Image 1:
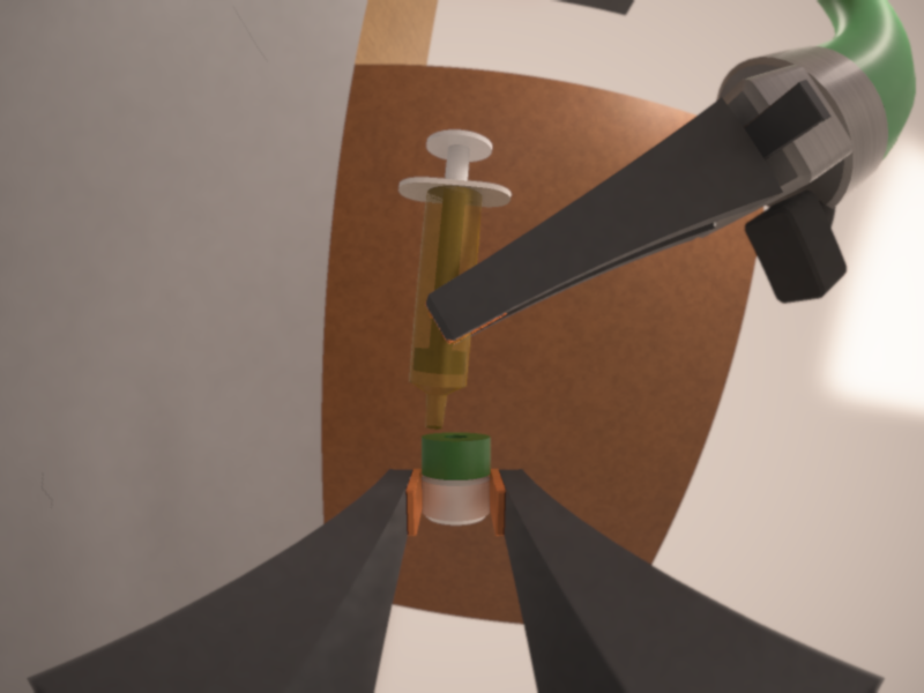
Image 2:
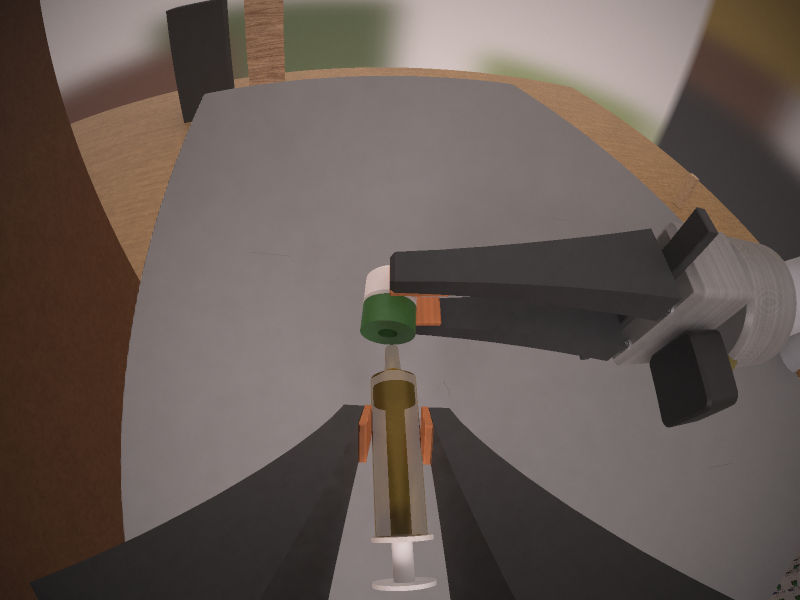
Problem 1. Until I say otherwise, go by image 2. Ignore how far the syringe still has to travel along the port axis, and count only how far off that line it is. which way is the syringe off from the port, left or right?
right
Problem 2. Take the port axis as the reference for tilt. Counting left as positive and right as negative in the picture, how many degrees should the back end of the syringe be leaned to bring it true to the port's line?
6°
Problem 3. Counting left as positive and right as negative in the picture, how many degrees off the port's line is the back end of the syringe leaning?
-6°
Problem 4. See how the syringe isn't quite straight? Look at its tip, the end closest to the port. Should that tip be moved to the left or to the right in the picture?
Right
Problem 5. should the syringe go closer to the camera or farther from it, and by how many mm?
closer to the camera, 6.2 mm
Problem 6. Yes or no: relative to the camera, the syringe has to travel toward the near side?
Yes
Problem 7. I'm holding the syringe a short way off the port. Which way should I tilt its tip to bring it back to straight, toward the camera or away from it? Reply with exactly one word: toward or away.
toward
